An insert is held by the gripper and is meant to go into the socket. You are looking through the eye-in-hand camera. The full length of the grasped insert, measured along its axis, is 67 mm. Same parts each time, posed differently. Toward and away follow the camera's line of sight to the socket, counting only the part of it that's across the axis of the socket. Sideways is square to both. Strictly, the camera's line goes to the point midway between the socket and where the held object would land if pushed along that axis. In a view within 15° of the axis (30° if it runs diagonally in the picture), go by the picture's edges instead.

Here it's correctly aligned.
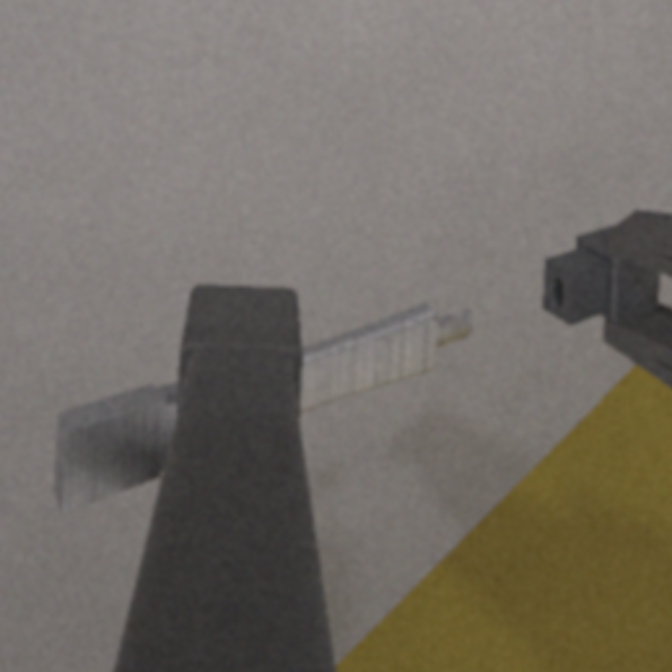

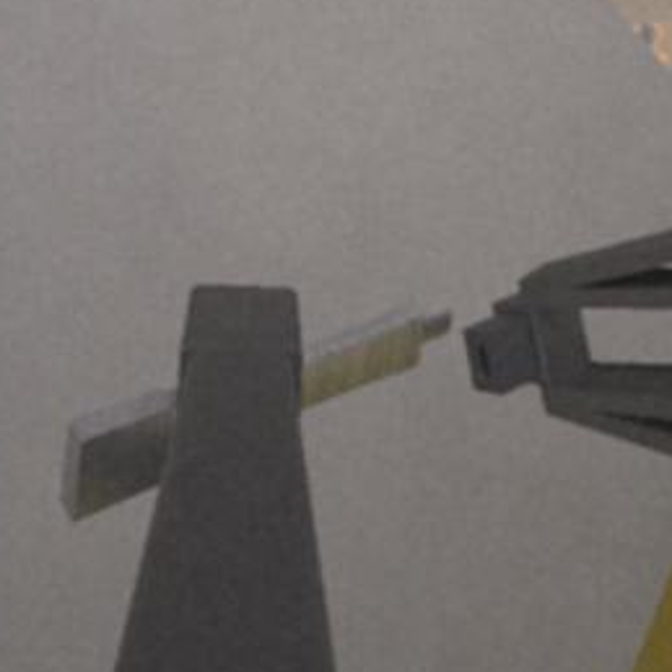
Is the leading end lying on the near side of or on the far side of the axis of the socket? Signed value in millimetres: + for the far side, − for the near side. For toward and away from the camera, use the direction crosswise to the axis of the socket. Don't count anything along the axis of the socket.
1.3

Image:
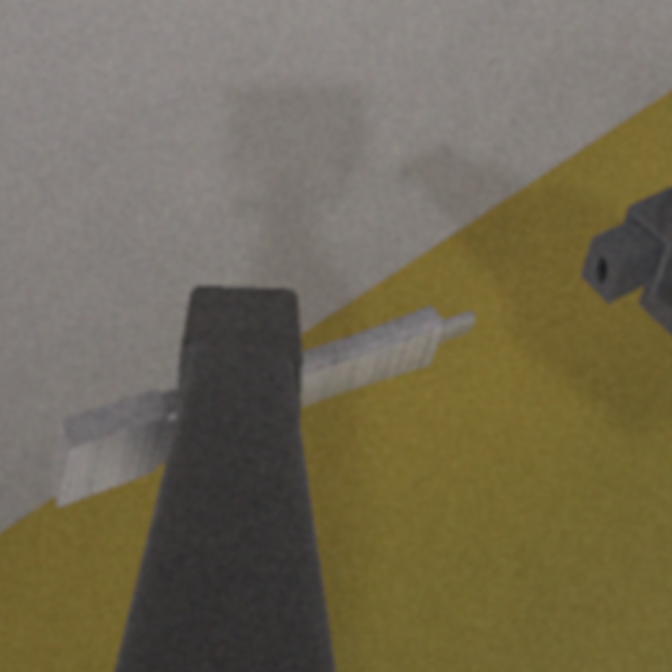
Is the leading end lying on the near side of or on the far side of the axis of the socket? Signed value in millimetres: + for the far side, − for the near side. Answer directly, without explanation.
7.3
